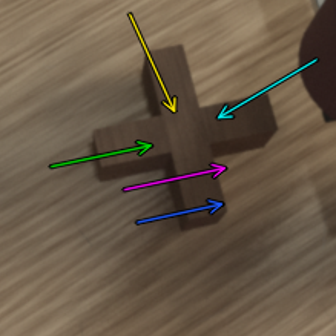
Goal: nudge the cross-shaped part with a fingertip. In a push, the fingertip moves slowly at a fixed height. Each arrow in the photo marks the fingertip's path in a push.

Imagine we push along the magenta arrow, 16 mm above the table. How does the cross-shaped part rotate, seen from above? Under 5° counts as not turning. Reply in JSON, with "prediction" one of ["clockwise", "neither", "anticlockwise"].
{"prediction": "anticlockwise"}
